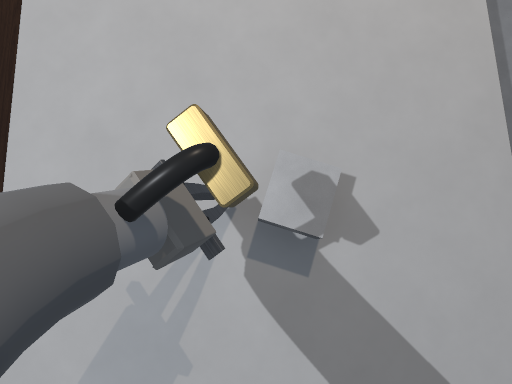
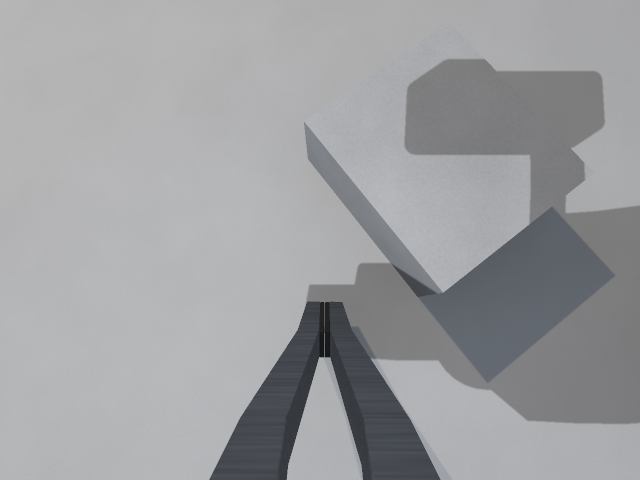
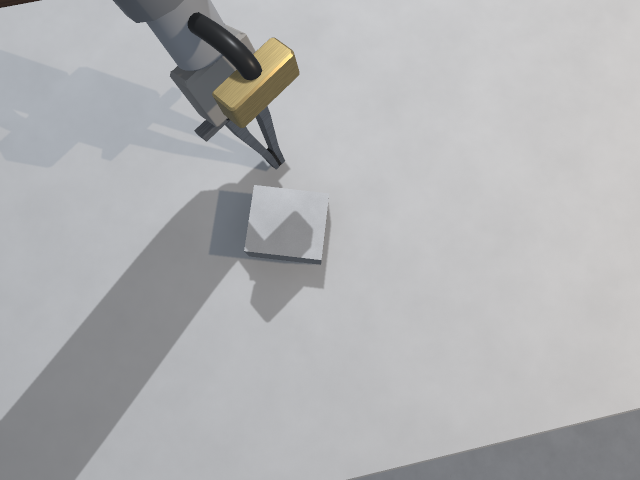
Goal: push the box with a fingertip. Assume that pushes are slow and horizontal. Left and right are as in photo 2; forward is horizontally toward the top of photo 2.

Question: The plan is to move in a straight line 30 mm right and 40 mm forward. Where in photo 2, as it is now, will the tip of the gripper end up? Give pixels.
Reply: (405, 203)

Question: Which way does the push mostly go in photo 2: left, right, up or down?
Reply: up

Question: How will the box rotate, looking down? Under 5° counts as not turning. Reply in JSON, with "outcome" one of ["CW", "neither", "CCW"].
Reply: {"outcome": "neither"}

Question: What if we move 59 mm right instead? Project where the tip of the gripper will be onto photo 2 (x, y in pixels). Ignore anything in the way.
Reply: (491, 314)

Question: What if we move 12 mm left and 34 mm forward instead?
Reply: (292, 220)

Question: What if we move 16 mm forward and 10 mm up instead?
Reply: (324, 264)

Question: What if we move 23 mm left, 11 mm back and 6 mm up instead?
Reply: (256, 346)
